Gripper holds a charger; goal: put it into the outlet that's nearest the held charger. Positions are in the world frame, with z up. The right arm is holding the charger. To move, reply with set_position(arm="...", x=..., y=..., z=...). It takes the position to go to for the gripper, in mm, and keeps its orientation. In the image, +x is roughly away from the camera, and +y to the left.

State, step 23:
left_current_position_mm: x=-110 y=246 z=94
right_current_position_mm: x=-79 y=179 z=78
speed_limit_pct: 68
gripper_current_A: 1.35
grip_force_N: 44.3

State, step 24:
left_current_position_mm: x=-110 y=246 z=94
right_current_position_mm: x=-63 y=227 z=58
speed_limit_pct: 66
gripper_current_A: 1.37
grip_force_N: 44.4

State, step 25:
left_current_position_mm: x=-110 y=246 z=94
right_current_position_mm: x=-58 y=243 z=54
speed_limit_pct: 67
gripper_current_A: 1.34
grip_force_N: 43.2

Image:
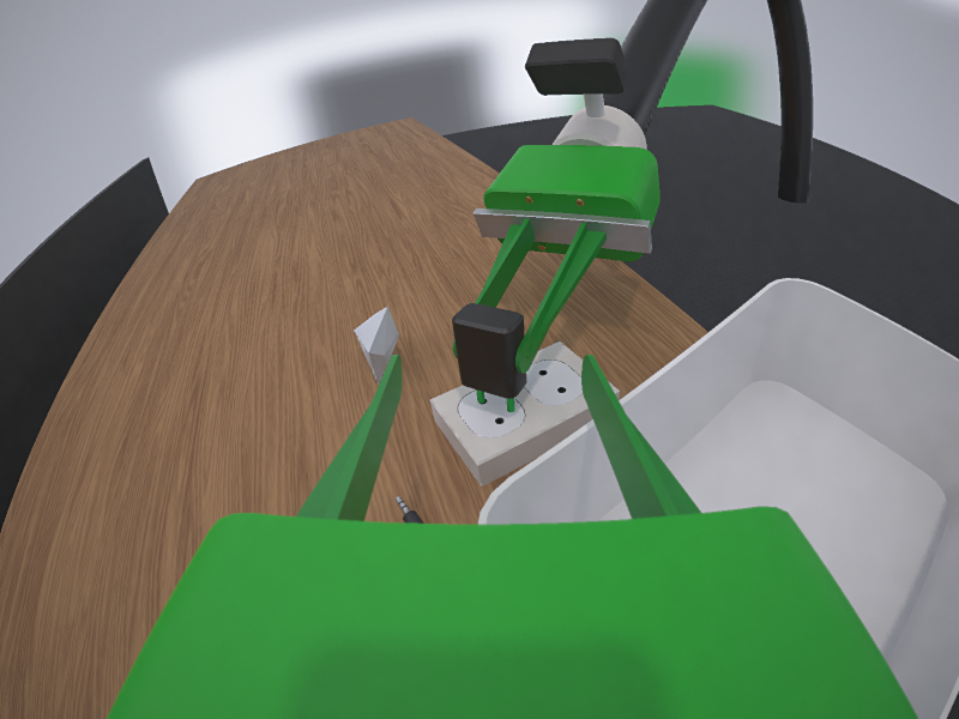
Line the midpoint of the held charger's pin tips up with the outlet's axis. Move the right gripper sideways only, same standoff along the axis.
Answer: set_position(arm="right", x=-60, y=246, z=54)
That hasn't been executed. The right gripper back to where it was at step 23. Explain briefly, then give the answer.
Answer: Now at x=-58 y=243 z=54
Move by x=-21 y=-64 z=24
x: -58 - 21 = -79
y: 243 - 64 = 179
z: 54 + 24 = 78
Answer: set_position(arm="right", x=-79, y=179, z=78)
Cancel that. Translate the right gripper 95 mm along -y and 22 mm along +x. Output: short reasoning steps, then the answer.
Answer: Now at x=-58 y=243 z=54
Move by x=22 y=-95 z=0
x: -58 + 22 = -36
y: 243 - 95 = 148
z: 54 + 0 = 54
Answer: set_position(arm="right", x=-36, y=148, z=54)
